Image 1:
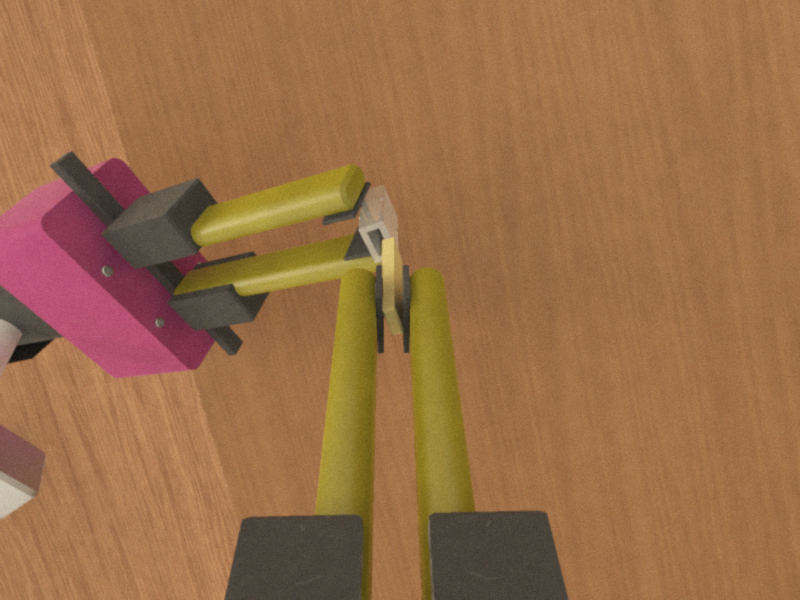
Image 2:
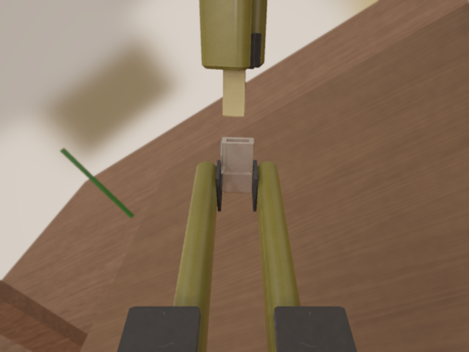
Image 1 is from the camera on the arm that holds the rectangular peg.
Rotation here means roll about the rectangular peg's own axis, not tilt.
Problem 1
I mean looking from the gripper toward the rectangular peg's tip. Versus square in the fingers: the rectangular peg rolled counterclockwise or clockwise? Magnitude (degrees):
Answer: counterclockwise, 16.0°
